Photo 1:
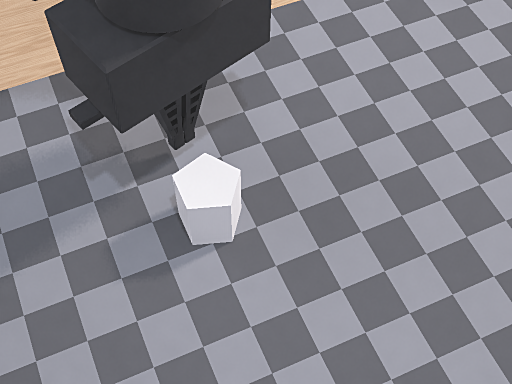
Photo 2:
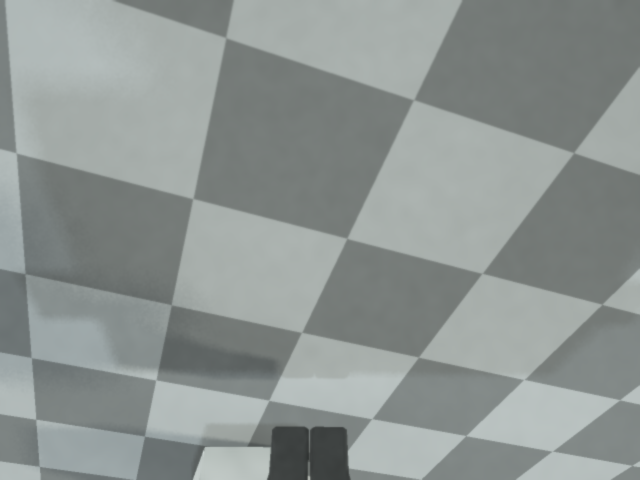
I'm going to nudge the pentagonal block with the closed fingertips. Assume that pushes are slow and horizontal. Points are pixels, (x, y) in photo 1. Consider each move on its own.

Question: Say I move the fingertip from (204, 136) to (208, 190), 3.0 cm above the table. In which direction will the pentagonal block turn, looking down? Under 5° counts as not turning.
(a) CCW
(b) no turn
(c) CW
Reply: b

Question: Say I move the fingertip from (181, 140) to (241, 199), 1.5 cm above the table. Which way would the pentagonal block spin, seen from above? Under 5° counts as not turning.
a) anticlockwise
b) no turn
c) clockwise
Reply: c

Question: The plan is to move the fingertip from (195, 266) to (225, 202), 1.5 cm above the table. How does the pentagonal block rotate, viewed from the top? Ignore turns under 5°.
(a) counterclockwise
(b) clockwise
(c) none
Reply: a
